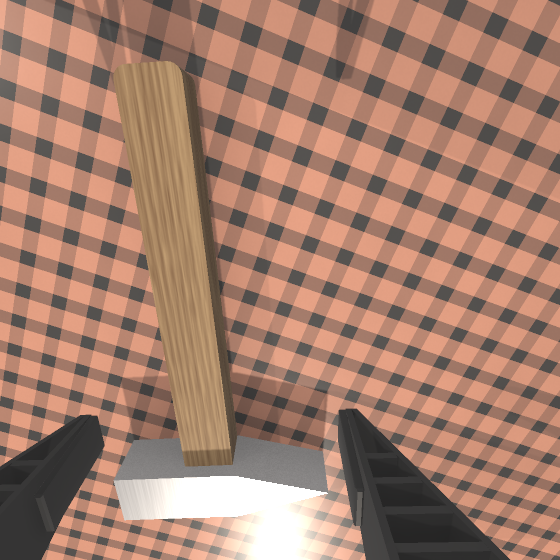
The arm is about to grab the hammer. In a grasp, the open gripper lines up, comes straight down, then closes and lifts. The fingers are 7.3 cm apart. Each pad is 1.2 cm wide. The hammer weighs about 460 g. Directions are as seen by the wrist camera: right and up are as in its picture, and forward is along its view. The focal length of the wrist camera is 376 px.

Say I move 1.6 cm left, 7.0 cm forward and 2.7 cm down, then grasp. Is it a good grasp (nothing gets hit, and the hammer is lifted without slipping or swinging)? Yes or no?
Yes

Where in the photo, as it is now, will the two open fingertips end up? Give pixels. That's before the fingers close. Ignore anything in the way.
[136, 428] and [283, 424]

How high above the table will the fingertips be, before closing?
1.0 cm

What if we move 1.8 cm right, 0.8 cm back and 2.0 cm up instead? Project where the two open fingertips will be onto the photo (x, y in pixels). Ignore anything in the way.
[150, 373] and [405, 367]

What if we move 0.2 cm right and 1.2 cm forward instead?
[124, 416] and [338, 411]

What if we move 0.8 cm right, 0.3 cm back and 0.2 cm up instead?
[122, 428] and [364, 422]

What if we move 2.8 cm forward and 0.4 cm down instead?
[136, 412] and [326, 408]

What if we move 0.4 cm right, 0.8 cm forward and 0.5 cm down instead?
[125, 436] and [347, 431]

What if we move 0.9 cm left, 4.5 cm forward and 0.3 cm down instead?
[131, 394] and [301, 390]

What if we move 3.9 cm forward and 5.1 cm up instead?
[146, 268] and [323, 262]

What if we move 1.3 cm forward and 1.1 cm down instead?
[120, 448] and [332, 443]
